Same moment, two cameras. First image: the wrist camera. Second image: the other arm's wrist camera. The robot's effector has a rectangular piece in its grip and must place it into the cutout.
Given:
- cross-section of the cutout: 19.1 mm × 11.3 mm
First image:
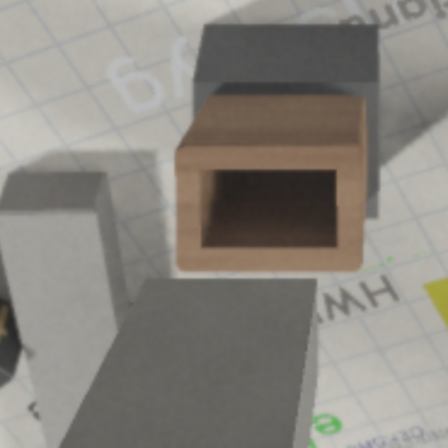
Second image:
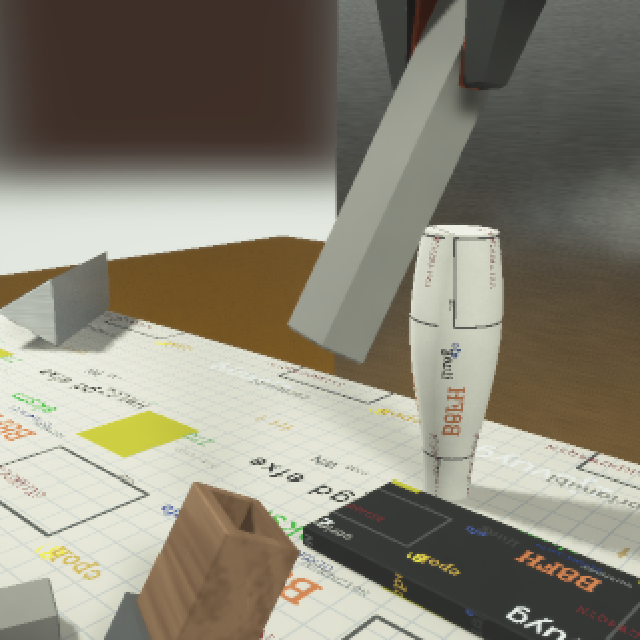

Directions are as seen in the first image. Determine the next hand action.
It's lined up and straight, so push it straight in.
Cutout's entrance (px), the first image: (268, 209)
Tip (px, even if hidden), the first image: (232, 325)
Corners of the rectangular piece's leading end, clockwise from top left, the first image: (151, 282), (312, 282), (312, 369), (152, 369)
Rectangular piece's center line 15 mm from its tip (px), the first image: (213, 387)
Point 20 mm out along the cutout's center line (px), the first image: (254, 258)
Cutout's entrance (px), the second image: (244, 514)
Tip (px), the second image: (322, 345)
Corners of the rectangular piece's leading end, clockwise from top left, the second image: (289, 328), (323, 343), (358, 364), (321, 348)
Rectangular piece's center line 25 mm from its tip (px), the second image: (371, 241)
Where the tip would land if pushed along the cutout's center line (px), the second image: (244, 513)
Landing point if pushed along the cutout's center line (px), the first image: (267, 209)
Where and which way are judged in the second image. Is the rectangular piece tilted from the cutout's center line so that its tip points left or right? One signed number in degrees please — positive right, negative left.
0
